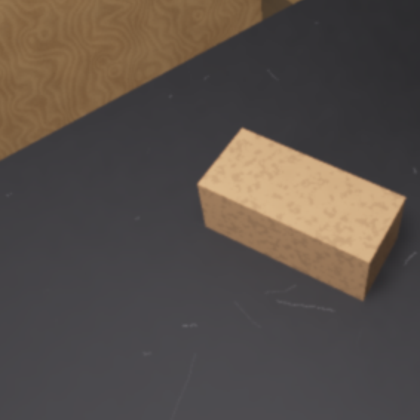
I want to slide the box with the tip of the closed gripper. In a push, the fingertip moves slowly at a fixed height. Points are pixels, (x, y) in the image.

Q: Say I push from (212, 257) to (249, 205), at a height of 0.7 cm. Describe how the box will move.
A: It slides, and turns clockwise by about 30° (seen from above).
